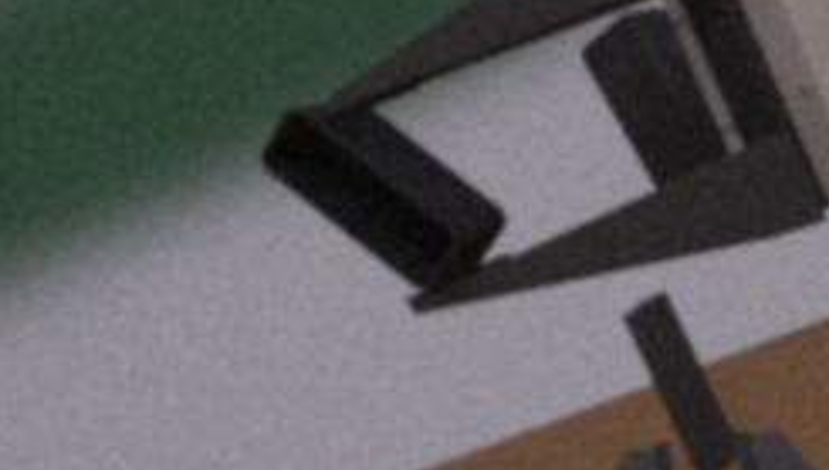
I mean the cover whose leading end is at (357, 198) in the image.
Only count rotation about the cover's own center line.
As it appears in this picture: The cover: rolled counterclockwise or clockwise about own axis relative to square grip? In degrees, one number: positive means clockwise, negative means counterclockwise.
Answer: -29.2
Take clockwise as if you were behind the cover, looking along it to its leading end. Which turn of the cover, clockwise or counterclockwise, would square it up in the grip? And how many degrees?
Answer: Counterclockwise, 29.2°
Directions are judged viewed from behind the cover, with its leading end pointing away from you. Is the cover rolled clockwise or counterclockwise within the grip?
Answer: Clockwise
